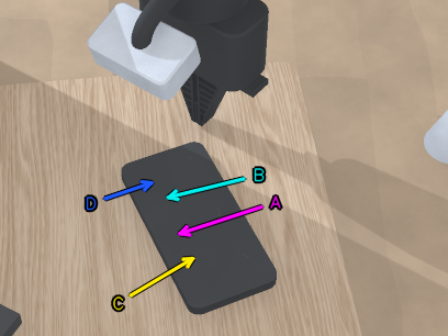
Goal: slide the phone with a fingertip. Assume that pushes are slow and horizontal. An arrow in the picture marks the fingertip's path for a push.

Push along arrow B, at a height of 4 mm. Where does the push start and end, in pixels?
From (243, 178) to (168, 197)

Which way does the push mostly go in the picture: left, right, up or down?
left

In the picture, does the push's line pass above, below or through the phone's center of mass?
Above it

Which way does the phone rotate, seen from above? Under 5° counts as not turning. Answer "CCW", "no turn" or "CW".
CCW
